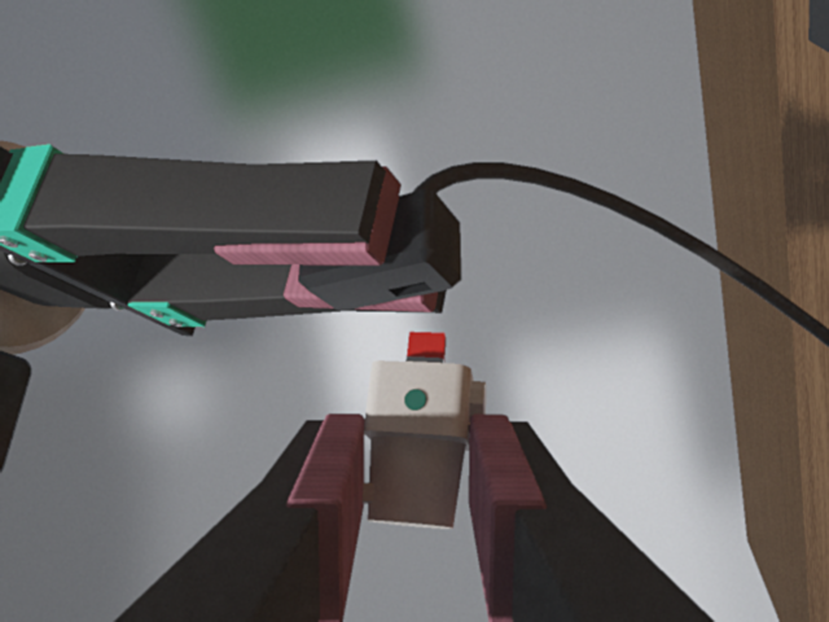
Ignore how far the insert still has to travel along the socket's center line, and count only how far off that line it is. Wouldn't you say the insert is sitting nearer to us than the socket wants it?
No

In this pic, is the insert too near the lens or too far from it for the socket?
Too far

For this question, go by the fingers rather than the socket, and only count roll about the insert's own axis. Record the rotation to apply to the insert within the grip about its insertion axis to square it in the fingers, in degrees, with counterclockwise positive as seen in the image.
-8°

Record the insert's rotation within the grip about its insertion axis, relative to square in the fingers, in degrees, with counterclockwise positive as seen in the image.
+8°

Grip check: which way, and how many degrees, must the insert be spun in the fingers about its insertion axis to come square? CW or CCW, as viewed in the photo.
CW 8°

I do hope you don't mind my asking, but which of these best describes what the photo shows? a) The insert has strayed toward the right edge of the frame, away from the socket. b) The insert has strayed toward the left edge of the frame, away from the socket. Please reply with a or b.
a

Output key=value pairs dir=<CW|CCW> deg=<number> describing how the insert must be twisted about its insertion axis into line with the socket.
dir=CCW deg=18

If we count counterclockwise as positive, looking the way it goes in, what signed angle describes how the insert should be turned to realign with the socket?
18°

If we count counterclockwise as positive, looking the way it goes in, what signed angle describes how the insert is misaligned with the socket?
-18°

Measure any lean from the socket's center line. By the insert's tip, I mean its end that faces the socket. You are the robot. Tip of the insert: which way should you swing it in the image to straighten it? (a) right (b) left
b
